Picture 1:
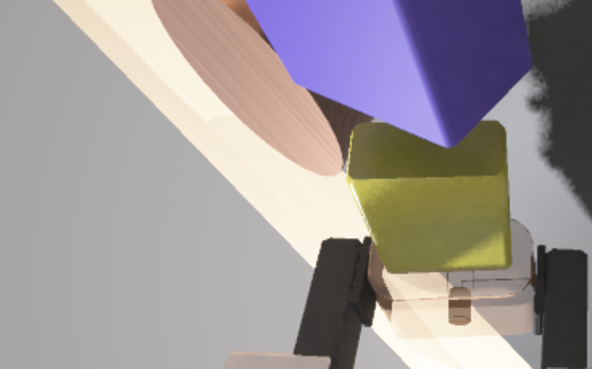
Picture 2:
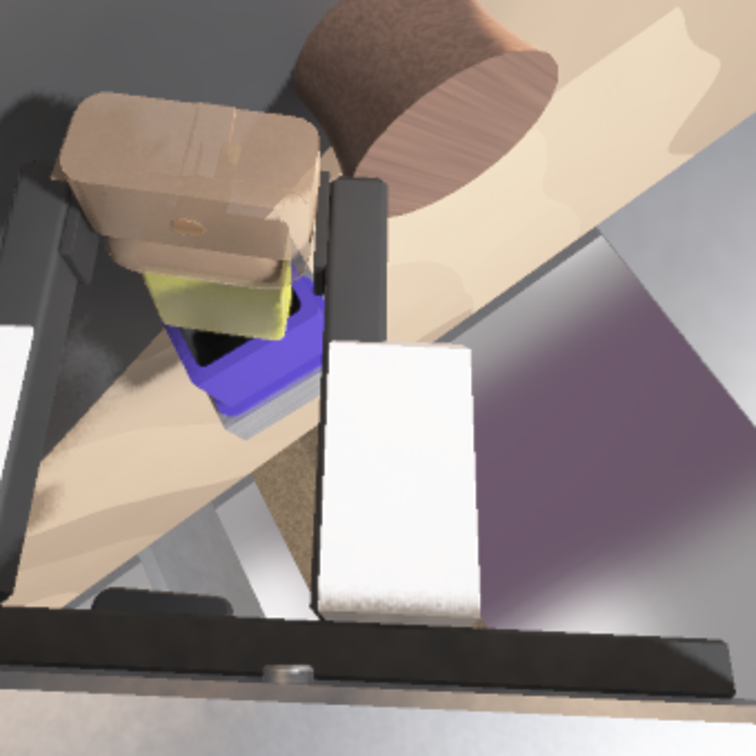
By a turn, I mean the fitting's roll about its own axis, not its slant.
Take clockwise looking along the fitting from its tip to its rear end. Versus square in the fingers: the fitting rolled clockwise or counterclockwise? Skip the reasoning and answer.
Counterclockwise
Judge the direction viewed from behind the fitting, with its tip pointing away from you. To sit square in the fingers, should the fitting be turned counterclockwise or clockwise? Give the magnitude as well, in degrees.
6 deg counterclockwise
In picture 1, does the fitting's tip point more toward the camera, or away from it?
Toward
